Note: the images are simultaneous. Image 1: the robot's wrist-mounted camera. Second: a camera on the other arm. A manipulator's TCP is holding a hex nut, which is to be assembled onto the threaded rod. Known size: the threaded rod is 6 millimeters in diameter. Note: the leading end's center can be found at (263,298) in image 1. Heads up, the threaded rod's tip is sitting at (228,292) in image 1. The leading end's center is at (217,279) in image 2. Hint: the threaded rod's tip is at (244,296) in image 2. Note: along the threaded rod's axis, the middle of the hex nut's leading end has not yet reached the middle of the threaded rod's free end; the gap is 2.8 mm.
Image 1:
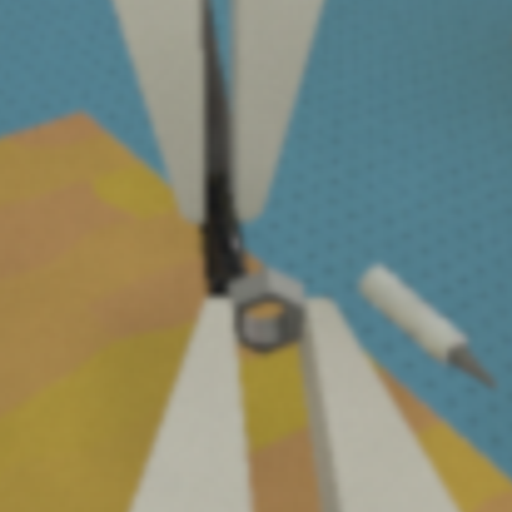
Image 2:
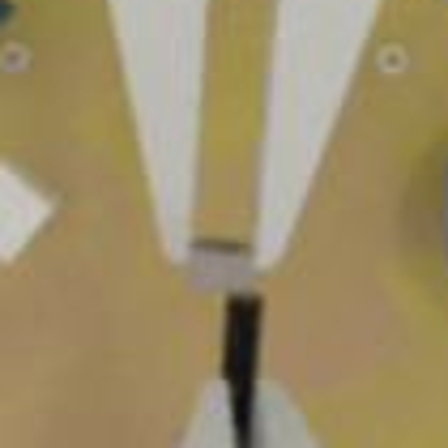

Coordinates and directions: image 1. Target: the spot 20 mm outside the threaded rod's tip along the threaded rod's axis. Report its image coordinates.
(242,402)
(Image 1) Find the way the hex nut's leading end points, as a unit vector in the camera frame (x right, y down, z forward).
[0.00, -0.64, 0.77]
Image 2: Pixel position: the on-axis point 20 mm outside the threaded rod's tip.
(253,162)
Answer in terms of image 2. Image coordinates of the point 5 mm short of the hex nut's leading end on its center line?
(220,246)
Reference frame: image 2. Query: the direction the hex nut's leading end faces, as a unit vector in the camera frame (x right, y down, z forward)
[-0.06, 0.93, 0.37]
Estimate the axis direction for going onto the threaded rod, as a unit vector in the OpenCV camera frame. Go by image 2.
[-0.03, 0.94, 0.35]
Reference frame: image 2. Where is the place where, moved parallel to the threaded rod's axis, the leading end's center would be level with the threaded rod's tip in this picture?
(216,298)
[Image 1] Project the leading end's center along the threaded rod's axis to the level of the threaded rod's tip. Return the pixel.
(261,284)
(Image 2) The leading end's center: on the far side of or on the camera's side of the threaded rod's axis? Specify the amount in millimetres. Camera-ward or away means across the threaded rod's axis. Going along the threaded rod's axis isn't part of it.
Camera's side, 1.8 mm
